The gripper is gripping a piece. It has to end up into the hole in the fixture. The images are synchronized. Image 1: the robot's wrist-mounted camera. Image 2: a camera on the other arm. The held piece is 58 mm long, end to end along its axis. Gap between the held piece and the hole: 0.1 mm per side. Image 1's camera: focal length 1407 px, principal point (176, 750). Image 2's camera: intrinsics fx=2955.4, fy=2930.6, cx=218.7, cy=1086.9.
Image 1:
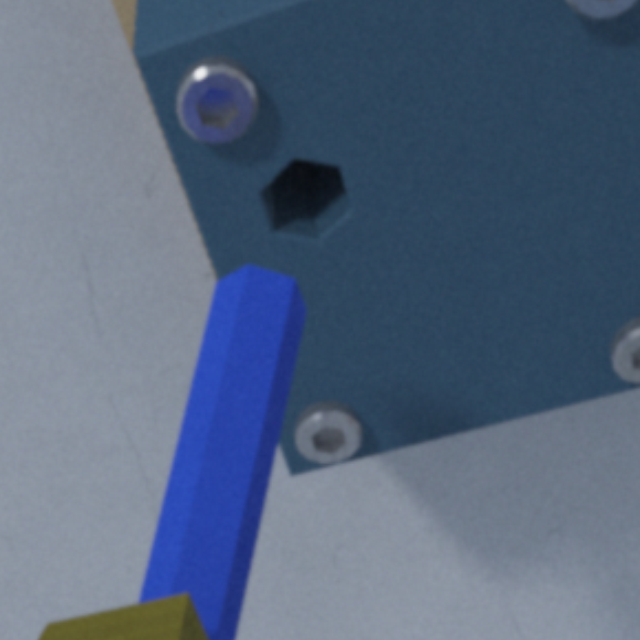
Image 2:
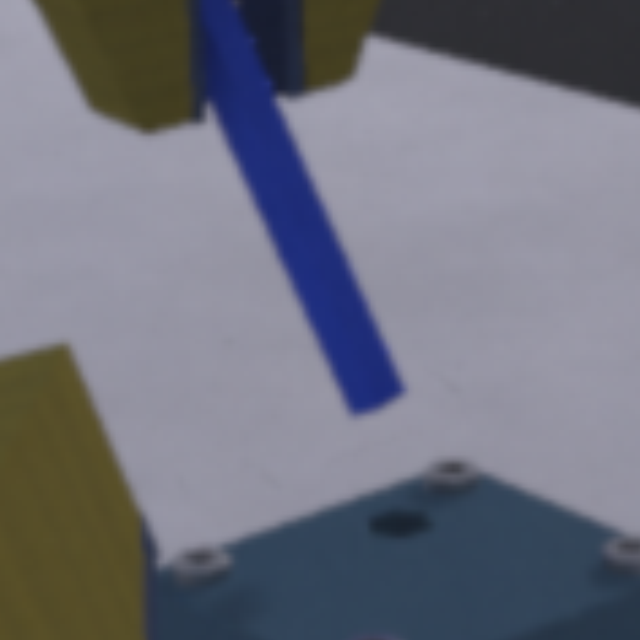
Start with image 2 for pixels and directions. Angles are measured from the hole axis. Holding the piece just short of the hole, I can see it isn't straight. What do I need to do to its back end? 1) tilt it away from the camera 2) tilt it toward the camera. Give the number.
2
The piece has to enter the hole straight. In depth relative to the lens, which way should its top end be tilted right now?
Toward the lens
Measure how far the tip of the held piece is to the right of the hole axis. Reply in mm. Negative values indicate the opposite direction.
-2
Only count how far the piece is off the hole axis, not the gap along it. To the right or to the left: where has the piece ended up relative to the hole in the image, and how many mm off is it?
To the left, 2 mm
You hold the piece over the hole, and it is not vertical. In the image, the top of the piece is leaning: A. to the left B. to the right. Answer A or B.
A
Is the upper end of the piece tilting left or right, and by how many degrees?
Left, 21 degrees
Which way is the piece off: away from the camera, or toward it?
away
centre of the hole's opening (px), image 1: (306, 201)
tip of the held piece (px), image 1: (261, 296)
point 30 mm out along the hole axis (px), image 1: (322, 417)
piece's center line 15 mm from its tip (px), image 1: (226, 450)
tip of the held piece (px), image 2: (377, 401)
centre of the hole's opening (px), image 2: (399, 523)
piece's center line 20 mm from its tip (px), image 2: (305, 241)
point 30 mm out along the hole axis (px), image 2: (389, 271)
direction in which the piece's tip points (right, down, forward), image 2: [0.42, 0.80, 0.43]
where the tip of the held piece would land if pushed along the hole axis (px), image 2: (382, 510)
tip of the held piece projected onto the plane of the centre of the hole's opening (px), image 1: (258, 207)
